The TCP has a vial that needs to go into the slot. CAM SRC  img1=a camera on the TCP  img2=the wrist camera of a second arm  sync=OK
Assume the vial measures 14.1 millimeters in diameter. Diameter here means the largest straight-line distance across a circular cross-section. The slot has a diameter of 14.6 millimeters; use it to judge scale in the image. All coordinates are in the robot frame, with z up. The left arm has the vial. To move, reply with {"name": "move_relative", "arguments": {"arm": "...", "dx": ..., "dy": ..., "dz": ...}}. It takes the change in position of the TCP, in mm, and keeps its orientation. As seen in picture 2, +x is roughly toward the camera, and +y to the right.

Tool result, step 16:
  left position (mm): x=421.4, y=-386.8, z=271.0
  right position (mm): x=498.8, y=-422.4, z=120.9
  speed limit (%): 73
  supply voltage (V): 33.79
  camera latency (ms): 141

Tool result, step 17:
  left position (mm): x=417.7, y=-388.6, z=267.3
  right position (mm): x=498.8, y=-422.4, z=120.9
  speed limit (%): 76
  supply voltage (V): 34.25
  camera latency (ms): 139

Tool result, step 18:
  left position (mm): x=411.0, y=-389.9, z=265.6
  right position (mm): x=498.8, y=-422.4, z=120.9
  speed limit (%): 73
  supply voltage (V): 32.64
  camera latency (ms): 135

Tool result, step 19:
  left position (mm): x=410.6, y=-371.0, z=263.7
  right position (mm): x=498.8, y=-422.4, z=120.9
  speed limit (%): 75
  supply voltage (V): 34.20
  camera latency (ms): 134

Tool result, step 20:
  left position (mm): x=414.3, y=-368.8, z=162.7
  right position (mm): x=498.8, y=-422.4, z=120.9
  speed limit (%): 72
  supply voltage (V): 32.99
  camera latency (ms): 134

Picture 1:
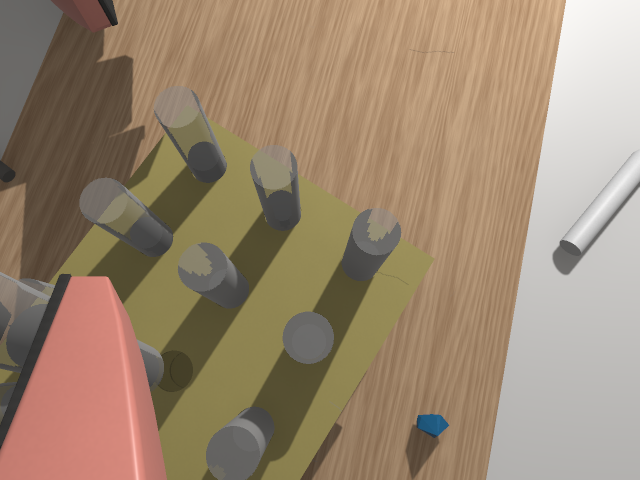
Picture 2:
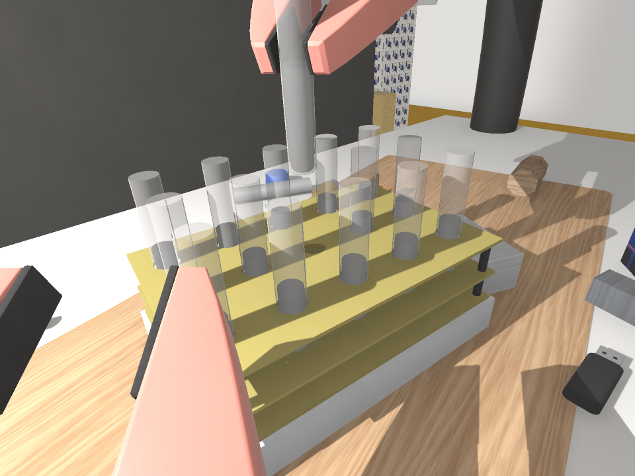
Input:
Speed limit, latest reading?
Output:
72%
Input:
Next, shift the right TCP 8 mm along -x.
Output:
{"name": "move_relative", "arguments": {"arm": "right", "dx": -8.0, "dy": 0.0, "dz": 0.0}}
